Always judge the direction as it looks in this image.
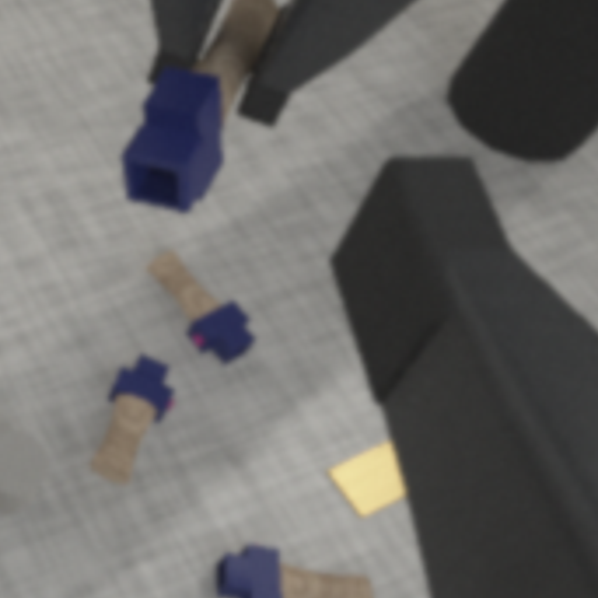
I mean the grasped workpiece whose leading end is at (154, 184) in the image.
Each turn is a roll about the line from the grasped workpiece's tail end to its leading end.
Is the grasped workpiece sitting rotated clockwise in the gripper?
no
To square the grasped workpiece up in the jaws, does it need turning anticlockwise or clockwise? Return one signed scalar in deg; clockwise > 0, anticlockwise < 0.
19
